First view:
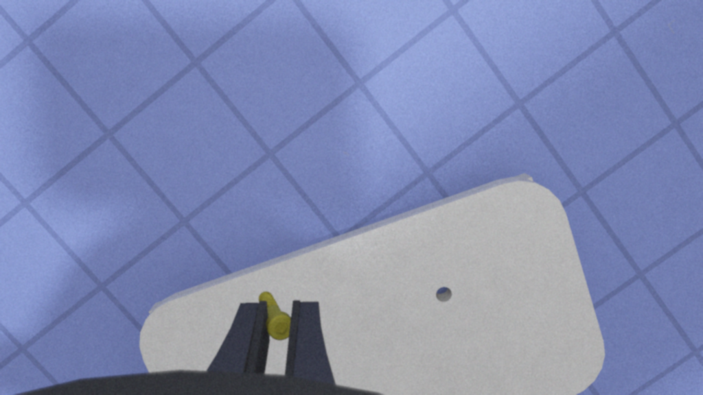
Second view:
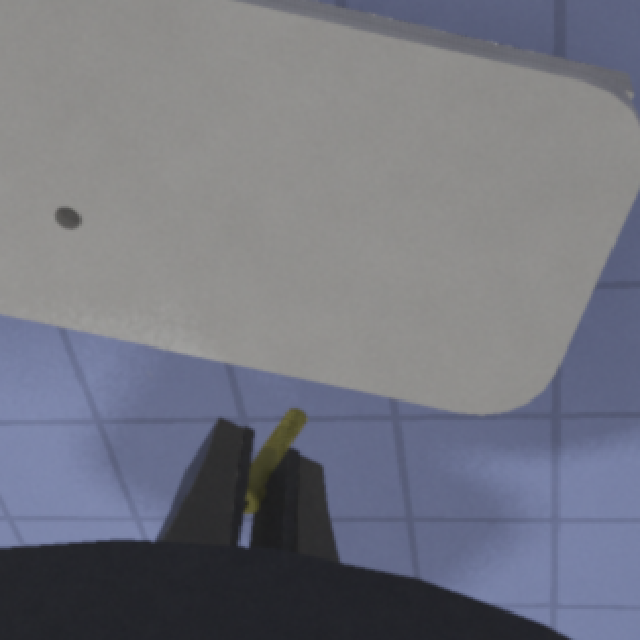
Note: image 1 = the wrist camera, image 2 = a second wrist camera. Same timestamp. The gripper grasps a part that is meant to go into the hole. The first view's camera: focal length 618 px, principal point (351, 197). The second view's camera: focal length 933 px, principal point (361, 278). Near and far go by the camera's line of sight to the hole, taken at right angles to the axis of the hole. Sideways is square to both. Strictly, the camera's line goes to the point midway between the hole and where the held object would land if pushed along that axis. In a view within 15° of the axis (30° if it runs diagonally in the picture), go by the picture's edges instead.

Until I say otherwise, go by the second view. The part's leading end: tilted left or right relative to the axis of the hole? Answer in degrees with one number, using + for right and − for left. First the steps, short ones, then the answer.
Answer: Leading end at (297, 415)
10 mm back along its center line: (264, 463)
If it were straight, that would be at (285, 474)
The difference has a component of 22.6 px left
At about 8.05 px/mm, that's 22.6 / 8.05 = 2.8 mm
Its back end leans asin(2.8 / 10) = 16° that way, so its leading end points right
Answer: 16
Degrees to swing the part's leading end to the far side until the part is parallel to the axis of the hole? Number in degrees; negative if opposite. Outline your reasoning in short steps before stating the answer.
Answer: If it were straight, the part would be seen about 46° from end-on
It's seen about 45° from end-on
Its back end leans 46 - 45 = 1° to the near side, so its leading end points to the far side
Answer: -1
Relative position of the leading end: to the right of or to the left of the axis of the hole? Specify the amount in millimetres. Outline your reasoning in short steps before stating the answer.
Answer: Leading end at (297, 415), hole at (68, 218)
Gap along the axis ≈ 10.2 mm
Pushed straight in, it lands at (308, 363)
Its miss has a component of 276.5 px right
Scale that way ≈ 7.54 px/mm
Offset = 276.5 / 7.54 = 36.7 mm
Answer: right, 36.7 mm
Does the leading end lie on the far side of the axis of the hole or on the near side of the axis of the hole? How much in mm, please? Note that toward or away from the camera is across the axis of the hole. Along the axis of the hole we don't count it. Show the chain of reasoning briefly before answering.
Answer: The second view: leading end at (297, 415), hole at (68, 218)
The first view: leading end at (265, 298), hole at (443, 294)
Let g be the gap along the axis, d the offset away from the second view's camera, and s the offset to the right in the second view
s ≈ 36.6 mm
In the second view it looks 6.9 mm out along the axis: 0.64 g + 0.74 d - 0.17 s = 6.9
In the first view it looks -13.5 mm out along the axis: 0.39 g - 0.88 d - 0.26 s = -13.5
Solving: g = 10.1 mm, d = 9.0 mm
Answer: far side, 9.0 mm
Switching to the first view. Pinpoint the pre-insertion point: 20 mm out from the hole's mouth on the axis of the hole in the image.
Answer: (461, 333)
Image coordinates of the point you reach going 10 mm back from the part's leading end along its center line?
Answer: (274, 315)
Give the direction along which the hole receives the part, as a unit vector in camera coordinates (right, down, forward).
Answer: [-0.02, -0.21, 0.98]
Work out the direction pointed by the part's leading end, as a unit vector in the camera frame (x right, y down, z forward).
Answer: [-0.30, -0.16, 0.94]
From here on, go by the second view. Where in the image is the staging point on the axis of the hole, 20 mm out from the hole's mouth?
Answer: (5, 316)
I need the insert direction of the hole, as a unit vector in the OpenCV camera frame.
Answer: [0.10, -0.60, 0.79]
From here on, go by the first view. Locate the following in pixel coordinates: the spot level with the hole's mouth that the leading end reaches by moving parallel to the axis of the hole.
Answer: (270, 280)
